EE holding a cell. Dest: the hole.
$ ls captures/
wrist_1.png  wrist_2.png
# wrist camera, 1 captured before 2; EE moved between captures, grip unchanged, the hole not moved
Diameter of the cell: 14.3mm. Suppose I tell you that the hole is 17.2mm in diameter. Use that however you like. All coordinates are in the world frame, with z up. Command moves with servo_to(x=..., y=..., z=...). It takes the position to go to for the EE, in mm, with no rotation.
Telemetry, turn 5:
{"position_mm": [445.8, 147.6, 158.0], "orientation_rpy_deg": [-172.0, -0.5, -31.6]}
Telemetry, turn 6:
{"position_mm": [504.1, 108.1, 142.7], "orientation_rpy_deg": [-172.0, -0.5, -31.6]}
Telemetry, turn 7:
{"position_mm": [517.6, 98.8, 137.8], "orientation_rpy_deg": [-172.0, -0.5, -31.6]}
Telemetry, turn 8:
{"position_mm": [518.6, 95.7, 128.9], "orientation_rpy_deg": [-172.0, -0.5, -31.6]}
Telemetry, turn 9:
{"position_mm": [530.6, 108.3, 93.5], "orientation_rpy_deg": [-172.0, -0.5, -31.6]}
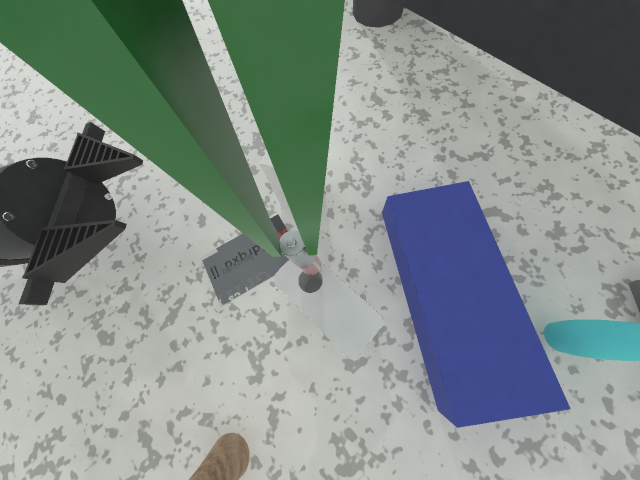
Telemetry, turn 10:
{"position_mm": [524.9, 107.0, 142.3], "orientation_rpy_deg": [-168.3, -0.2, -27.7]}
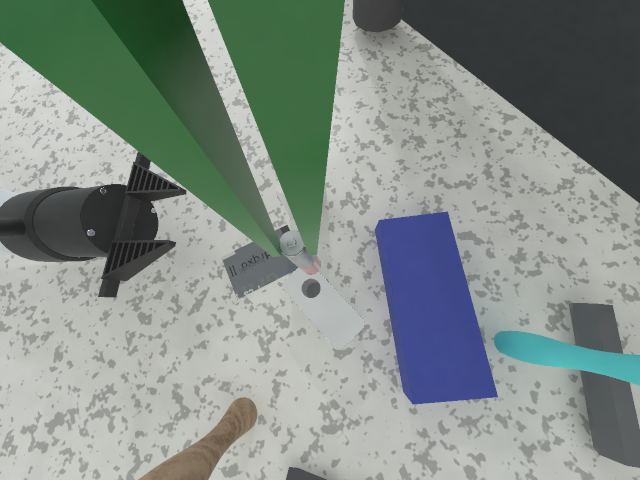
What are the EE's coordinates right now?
[524.9, 107.0, 142.3]

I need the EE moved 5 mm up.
servo_to(x=524.9, y=107.0, z=147.3)

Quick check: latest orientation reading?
[-168.3, -0.2, -27.7]

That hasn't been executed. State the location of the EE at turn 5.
[445.8, 147.6, 158.0]
